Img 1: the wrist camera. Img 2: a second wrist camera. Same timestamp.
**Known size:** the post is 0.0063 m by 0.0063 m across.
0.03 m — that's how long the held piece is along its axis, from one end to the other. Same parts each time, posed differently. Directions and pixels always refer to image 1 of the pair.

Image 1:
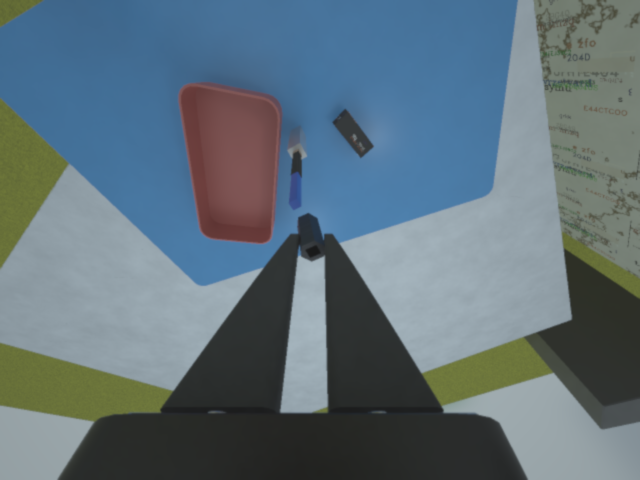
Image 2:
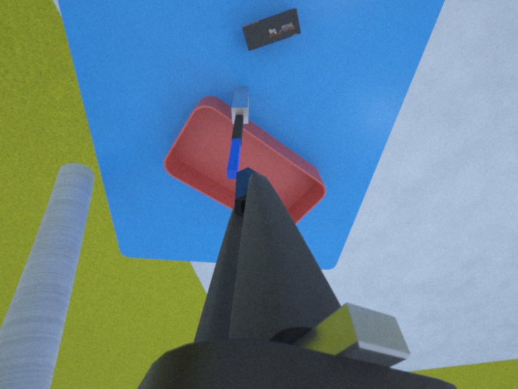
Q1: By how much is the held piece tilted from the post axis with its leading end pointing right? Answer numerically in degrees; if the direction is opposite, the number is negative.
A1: -5
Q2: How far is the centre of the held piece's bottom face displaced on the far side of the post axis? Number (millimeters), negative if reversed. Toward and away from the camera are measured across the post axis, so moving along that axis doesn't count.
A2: 6
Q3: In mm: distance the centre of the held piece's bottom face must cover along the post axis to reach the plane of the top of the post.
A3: 11 mm

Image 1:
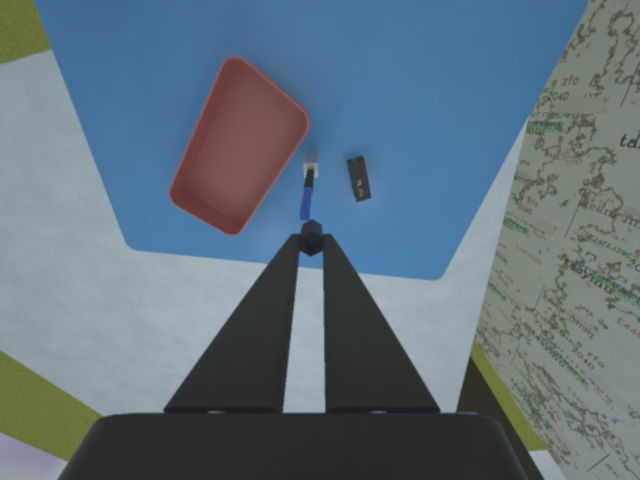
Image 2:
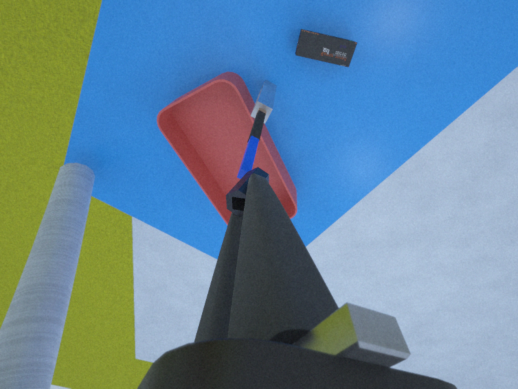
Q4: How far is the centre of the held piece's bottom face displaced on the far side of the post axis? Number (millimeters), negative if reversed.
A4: 7
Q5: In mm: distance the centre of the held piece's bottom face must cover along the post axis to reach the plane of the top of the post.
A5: 4 mm

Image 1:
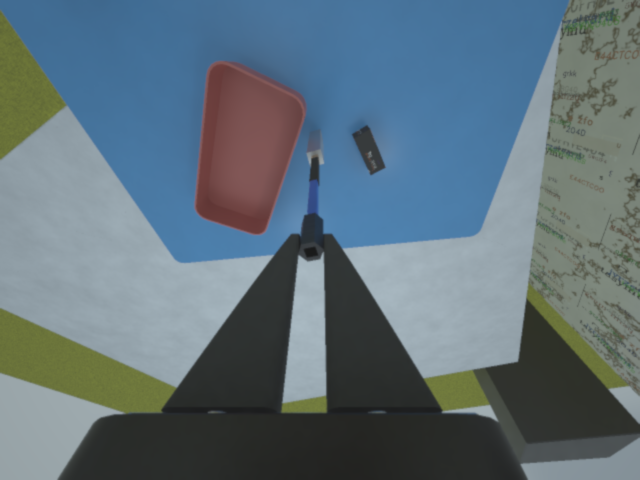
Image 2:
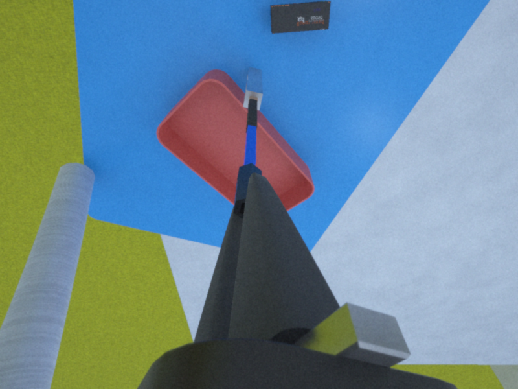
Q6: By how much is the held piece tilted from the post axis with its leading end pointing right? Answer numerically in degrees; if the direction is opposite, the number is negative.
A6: 0
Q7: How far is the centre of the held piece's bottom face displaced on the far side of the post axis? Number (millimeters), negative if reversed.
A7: 0
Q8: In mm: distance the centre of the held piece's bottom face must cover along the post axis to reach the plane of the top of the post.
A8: 9 mm

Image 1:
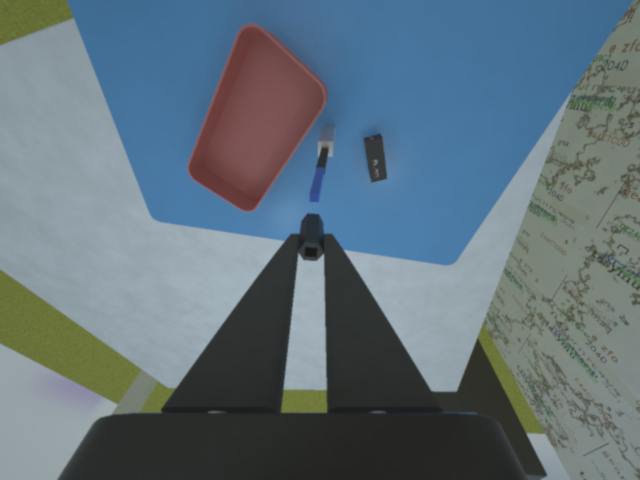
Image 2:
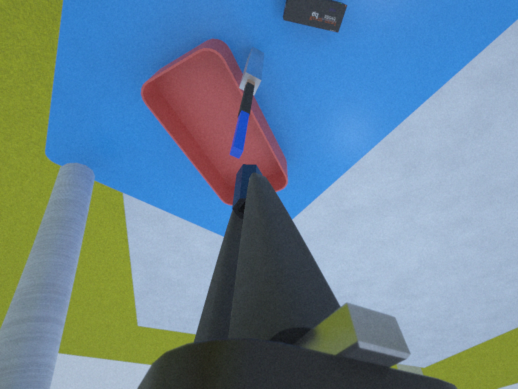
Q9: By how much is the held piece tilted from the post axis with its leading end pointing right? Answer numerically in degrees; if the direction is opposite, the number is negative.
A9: -5
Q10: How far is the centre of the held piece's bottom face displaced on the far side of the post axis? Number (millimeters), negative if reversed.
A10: 9
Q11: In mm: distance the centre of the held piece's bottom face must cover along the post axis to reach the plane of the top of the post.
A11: 15 mm

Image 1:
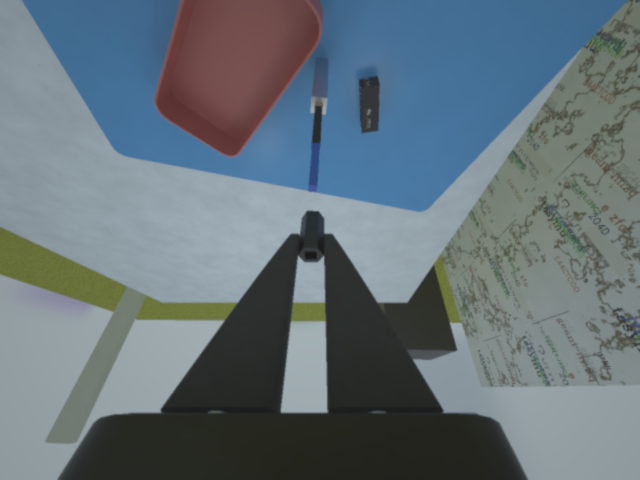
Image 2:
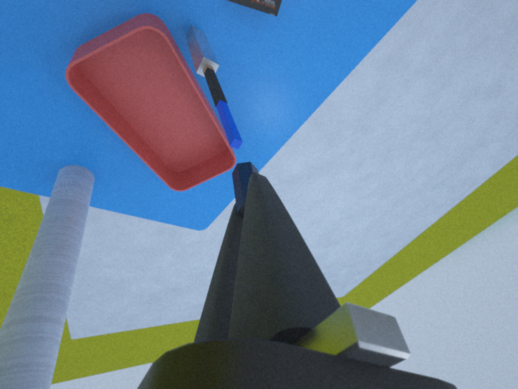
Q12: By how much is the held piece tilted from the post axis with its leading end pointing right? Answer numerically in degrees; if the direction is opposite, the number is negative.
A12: 0
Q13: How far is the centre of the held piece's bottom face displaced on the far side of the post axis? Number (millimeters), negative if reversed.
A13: -3
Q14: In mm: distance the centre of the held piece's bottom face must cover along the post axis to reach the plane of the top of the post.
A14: 29 mm
